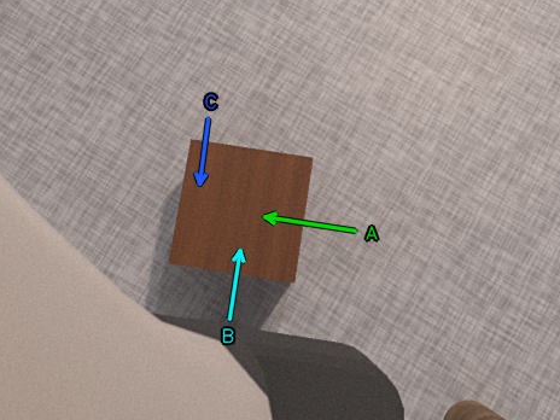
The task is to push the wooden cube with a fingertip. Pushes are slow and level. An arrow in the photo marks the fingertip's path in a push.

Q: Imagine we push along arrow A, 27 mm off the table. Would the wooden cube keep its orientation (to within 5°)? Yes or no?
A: Yes
